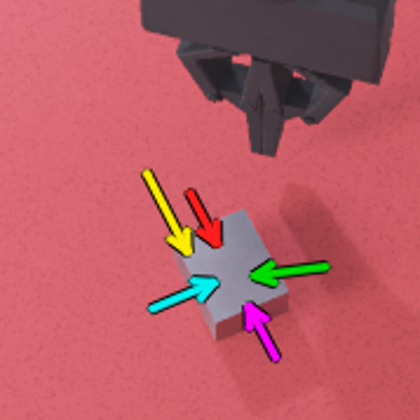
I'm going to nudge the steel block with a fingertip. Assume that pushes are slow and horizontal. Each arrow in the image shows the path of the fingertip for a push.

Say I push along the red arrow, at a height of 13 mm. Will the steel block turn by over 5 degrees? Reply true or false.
false
